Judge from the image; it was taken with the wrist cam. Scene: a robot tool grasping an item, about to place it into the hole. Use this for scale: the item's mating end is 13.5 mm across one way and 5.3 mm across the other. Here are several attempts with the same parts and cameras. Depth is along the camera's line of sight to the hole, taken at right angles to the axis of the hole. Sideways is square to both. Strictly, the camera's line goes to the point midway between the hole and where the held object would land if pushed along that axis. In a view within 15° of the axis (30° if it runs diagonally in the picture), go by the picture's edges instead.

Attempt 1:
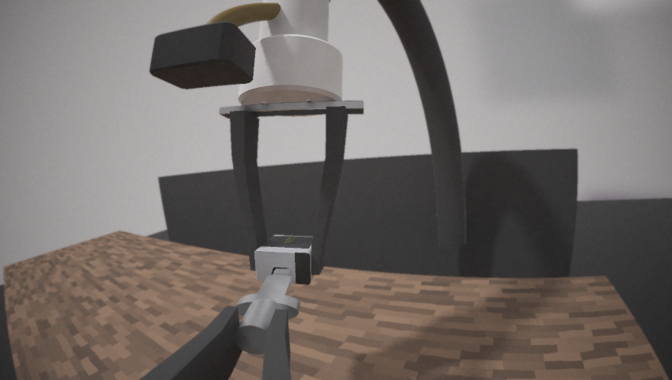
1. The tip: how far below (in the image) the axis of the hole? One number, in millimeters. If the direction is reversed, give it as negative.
-1

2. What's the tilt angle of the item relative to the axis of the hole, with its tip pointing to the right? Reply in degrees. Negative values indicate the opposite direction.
-7

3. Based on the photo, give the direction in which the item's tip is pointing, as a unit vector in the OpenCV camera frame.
[-0.01, -0.08, 1.00]

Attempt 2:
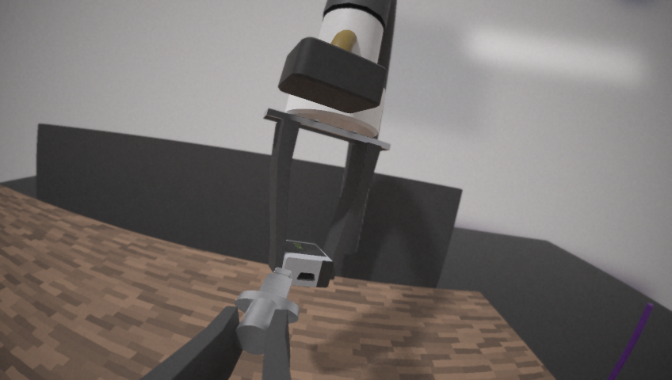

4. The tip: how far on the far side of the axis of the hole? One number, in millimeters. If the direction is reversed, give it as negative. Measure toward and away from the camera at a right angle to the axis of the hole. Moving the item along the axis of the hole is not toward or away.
-23

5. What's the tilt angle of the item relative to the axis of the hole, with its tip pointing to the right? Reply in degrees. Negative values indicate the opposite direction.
16

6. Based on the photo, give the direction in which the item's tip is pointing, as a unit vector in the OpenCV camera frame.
[-0.01, -0.08, 1.00]

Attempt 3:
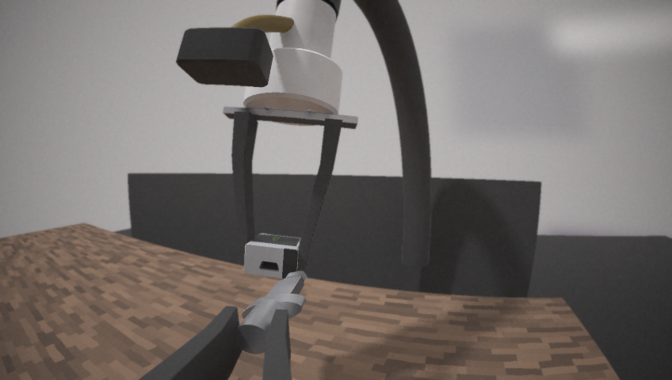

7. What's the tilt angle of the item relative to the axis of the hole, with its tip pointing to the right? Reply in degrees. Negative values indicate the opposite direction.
5

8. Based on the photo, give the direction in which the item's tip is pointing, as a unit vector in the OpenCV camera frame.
[0.10, -0.05, 0.99]

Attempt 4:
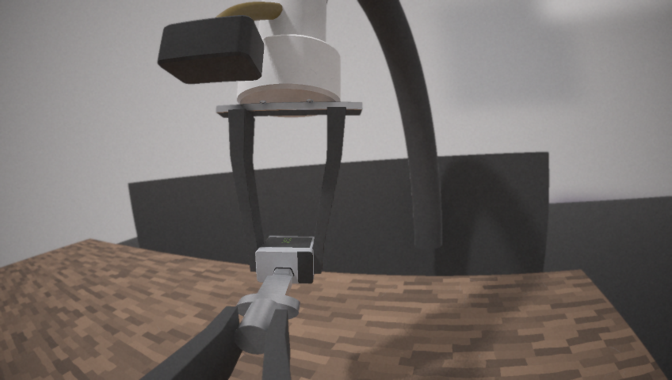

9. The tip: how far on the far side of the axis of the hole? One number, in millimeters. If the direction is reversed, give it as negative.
0

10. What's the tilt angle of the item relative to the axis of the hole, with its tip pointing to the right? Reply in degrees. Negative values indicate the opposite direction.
0

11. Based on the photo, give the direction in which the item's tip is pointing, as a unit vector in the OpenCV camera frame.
[-0.01, -0.08, 1.00]

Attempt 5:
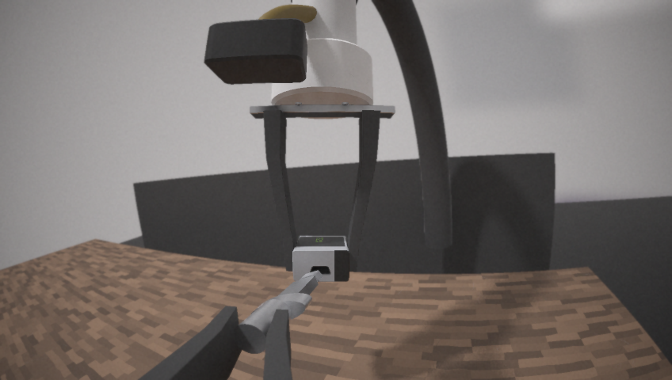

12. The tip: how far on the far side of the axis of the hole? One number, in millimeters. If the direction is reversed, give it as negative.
1

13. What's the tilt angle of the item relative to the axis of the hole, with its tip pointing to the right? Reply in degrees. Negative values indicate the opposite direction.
15

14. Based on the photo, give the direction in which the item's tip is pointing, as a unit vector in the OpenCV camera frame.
[0.24, -0.06, 0.97]

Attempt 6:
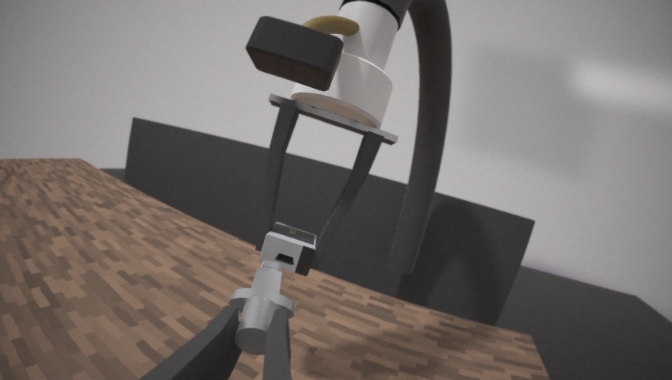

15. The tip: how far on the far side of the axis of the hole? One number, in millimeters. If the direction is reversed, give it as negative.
-1

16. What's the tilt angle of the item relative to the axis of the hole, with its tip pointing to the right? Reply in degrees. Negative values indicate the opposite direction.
-5

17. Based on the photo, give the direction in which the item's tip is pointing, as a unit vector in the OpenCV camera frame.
[-0.11, -0.15, 0.98]

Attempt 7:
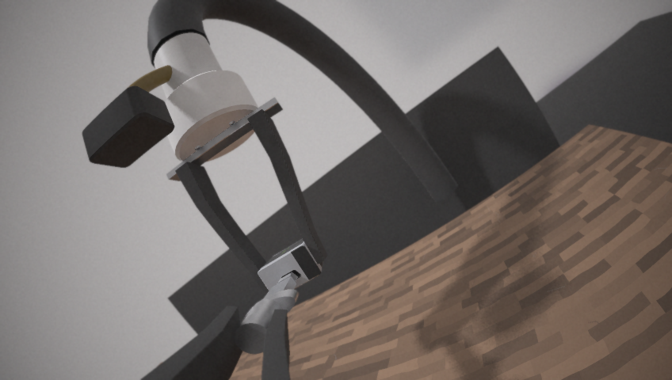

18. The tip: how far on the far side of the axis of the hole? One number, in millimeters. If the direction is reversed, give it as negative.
2

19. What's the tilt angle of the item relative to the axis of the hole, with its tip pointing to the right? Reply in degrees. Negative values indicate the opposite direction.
0

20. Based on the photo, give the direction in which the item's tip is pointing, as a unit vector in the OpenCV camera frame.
[0.02, -0.02, 1.00]

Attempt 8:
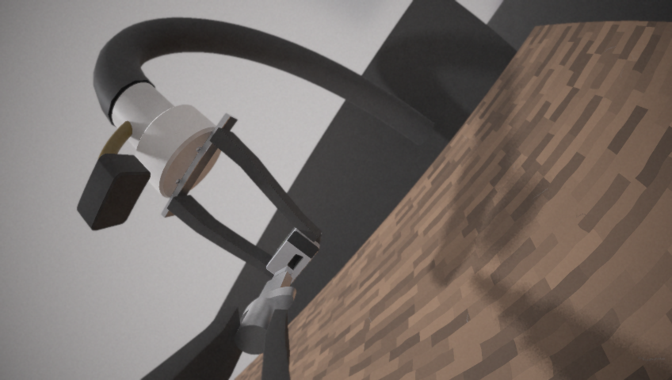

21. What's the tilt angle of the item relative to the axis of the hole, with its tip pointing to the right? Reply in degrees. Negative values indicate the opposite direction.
0

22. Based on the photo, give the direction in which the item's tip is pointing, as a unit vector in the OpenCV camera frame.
[-0.01, -0.08, 1.00]
